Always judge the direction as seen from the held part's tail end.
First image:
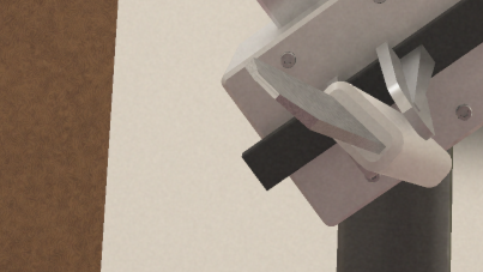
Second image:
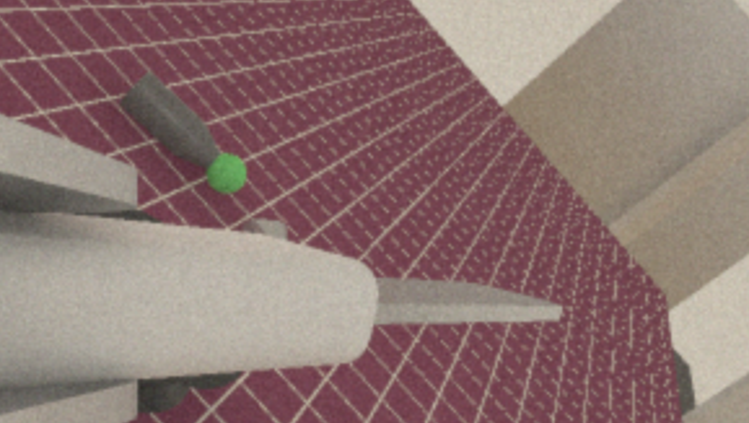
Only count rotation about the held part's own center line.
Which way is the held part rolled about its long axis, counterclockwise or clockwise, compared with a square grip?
clockwise
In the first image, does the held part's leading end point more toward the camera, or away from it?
toward
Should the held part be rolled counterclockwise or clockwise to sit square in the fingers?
counterclockwise
